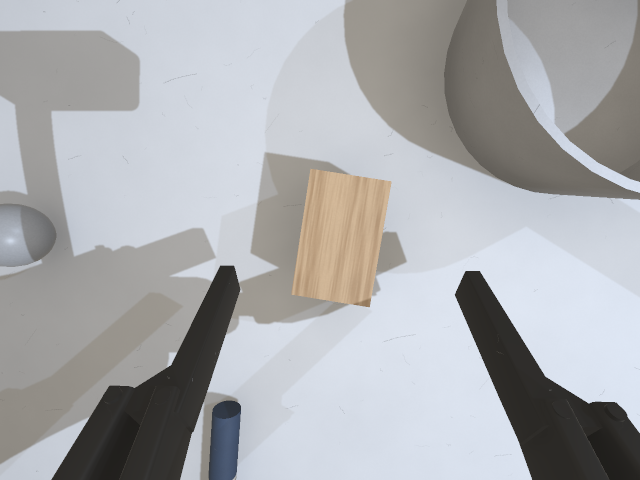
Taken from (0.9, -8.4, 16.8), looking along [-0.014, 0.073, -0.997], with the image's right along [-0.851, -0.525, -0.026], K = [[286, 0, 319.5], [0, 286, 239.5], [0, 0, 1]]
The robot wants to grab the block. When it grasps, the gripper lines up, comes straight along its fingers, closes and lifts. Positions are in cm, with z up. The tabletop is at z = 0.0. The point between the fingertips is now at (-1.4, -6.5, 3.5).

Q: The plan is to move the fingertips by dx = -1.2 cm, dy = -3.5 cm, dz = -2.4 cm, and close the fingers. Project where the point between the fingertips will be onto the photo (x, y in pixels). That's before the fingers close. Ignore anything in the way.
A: (397, 229)

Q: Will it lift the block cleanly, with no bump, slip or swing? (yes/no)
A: no

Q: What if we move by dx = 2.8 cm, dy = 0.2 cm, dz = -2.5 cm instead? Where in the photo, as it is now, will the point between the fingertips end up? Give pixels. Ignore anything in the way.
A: (299, 247)

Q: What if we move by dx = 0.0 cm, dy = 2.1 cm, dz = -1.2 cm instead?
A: (324, 309)

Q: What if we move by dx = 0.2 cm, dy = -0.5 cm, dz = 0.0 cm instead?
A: (349, 269)

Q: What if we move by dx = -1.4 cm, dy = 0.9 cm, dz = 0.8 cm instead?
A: (366, 317)

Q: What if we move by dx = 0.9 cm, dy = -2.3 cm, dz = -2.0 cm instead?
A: (353, 228)

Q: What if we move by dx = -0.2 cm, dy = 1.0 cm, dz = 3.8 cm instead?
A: (344, 333)

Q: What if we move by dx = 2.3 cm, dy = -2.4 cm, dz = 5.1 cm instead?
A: (337, 207)
